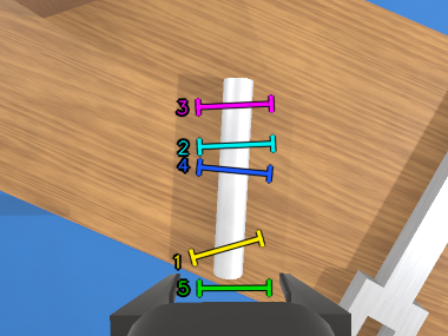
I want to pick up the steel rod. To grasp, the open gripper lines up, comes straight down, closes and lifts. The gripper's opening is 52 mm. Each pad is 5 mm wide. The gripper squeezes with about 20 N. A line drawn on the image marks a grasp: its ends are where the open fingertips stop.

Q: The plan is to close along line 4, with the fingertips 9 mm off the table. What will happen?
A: It's held firmly, and lifts cleanly.
